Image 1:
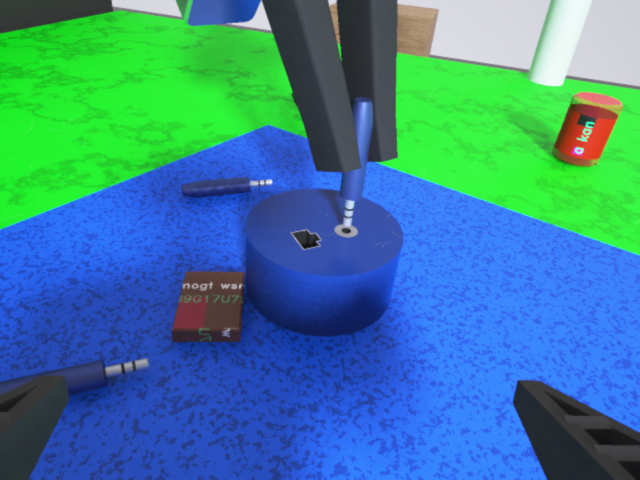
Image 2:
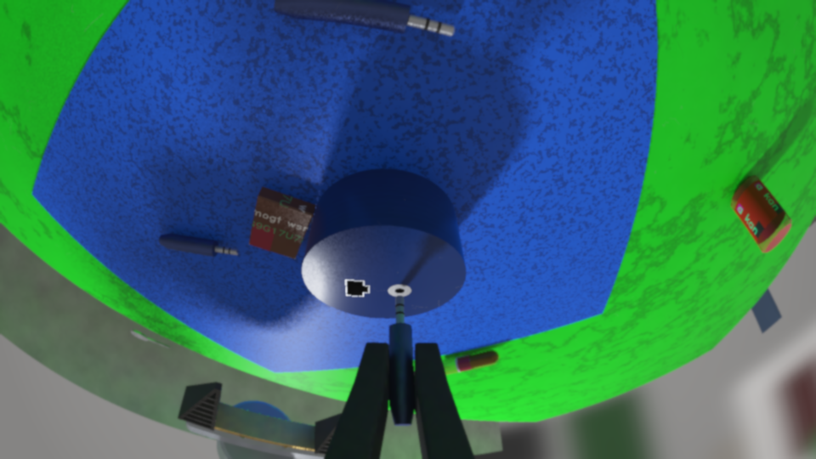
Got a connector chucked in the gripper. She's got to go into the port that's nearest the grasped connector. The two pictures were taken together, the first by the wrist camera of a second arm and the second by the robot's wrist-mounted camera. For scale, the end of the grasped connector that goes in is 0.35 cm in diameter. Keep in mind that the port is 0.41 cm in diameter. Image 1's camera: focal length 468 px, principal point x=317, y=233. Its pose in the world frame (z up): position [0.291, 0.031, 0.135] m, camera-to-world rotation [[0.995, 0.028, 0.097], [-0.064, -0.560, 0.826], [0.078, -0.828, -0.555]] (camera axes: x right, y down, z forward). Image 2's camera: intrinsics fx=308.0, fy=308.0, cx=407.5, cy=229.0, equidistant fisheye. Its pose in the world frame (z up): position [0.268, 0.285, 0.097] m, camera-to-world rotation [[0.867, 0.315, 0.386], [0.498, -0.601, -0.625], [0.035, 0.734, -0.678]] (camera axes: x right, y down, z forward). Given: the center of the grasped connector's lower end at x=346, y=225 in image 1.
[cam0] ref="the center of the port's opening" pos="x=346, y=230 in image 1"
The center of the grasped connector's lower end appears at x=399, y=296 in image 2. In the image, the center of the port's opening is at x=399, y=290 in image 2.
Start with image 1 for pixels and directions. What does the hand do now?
It's lined up and straight, so guide it straight in.
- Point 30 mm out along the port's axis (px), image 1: x=355, y=164
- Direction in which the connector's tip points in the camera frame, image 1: [-0.08, 0.83, 0.56]
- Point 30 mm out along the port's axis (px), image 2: x=401, y=359
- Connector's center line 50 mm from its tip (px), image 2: x=402, y=420
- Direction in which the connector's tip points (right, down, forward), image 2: [-0.03, -0.73, 0.68]
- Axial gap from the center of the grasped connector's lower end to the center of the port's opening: 3 mm
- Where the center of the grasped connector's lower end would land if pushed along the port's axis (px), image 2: x=399, y=290
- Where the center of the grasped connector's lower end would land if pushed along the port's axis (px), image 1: x=346, y=230
